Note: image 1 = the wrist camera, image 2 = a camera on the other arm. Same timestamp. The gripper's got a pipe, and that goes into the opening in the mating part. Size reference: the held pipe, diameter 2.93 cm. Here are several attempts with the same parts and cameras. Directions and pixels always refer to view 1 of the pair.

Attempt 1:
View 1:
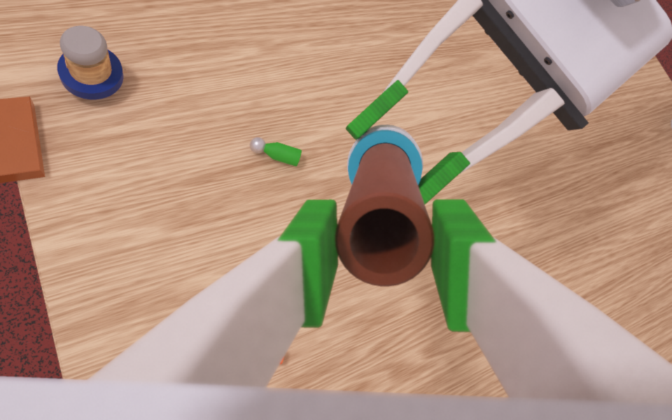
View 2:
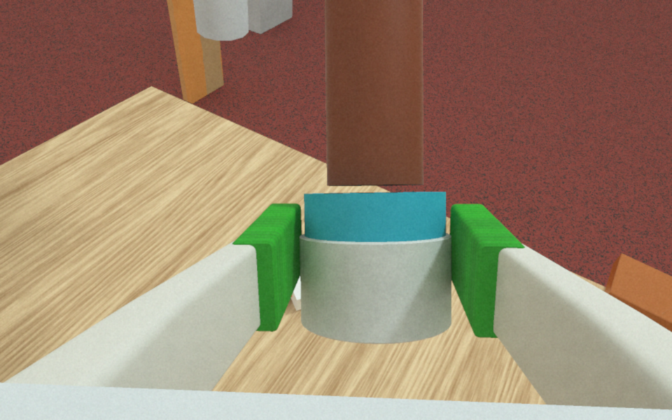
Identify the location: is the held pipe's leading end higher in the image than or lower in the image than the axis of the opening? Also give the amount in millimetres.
0 mm
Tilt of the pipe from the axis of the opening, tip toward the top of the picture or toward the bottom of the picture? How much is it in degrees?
0 degrees
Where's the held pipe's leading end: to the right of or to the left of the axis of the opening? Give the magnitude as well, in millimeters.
0 mm
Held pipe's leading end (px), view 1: (384,169)
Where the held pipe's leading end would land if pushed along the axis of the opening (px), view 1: (384,168)

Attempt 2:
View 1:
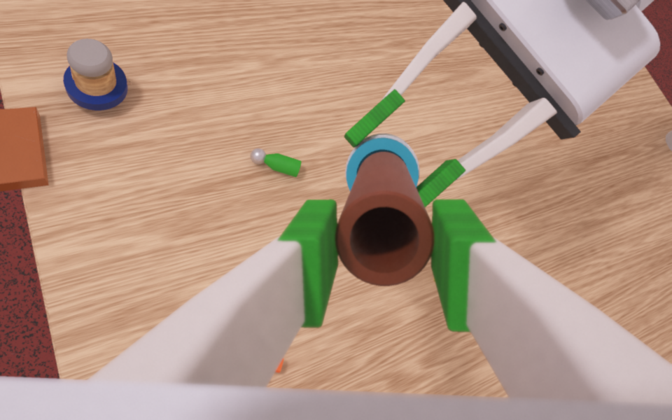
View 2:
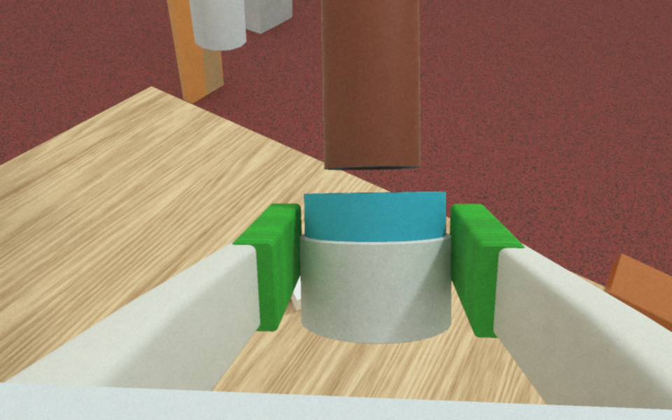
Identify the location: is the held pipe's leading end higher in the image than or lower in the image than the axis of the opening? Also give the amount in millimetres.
0 mm
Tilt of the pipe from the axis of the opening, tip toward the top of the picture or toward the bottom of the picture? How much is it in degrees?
0 degrees
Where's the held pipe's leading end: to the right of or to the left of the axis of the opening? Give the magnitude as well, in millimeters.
Right, 1 mm
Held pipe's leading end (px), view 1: (383,177)
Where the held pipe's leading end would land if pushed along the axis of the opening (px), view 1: (383,175)
